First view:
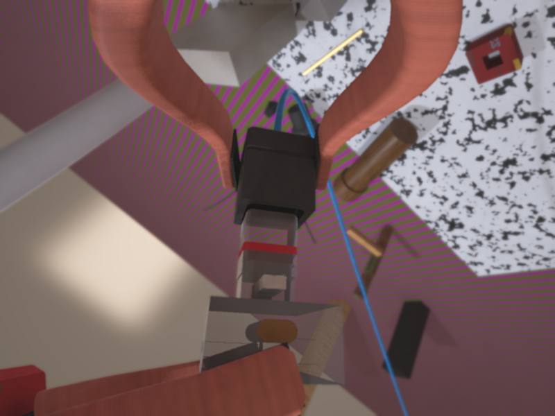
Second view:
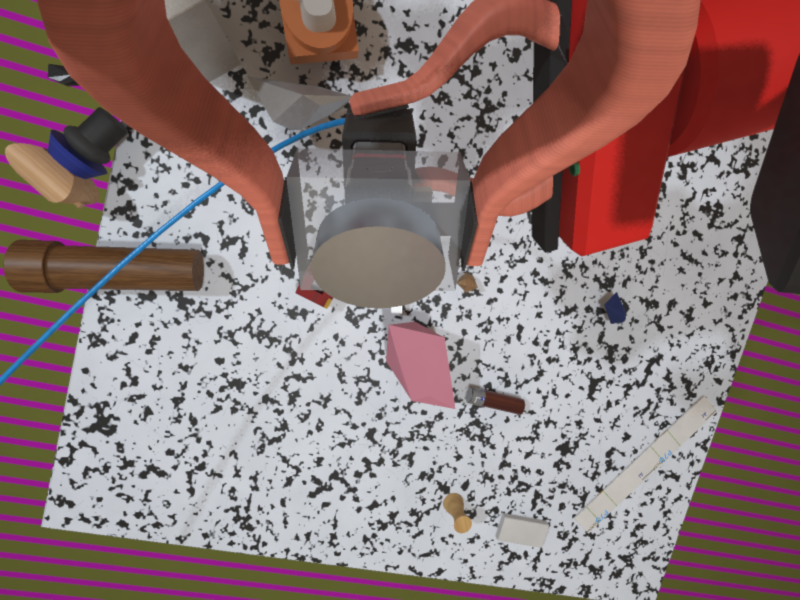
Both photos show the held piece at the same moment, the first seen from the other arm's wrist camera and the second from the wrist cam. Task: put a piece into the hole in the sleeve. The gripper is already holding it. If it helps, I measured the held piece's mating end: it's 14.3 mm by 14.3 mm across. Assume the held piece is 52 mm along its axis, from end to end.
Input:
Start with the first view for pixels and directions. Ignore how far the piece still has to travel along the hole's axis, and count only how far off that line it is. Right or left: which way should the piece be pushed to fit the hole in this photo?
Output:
It should be pushed to the right.

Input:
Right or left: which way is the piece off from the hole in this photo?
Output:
It's off to the left.
